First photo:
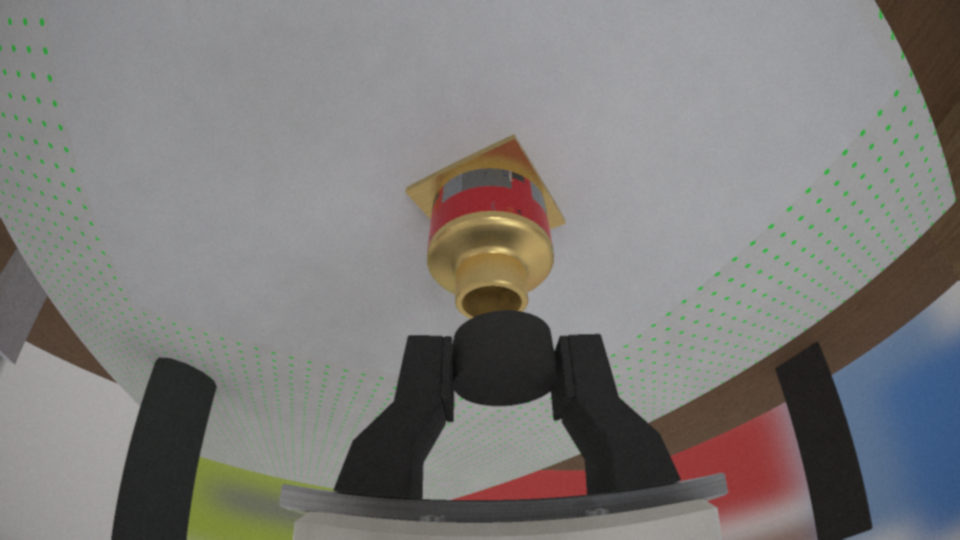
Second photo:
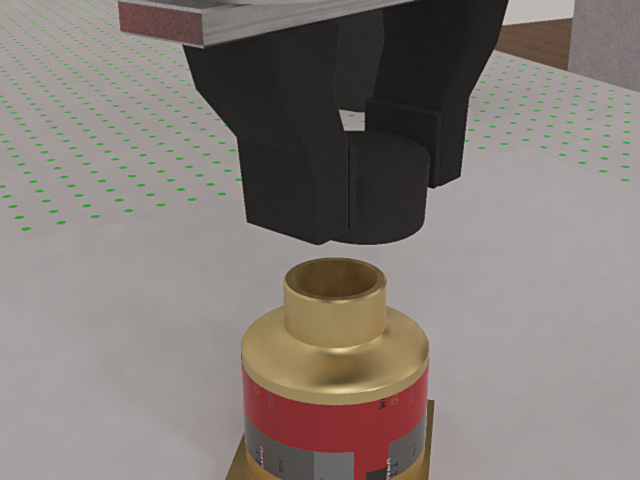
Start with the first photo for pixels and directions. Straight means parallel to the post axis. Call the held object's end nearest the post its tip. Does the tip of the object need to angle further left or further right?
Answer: Further right

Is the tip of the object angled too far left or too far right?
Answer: Too far left

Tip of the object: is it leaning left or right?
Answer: Left.

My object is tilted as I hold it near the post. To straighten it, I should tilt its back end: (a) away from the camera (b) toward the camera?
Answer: a

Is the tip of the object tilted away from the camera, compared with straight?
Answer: Yes

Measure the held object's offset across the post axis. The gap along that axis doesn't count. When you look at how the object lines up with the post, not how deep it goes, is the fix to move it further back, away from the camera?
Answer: Yes

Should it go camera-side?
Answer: No.

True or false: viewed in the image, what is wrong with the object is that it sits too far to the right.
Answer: True
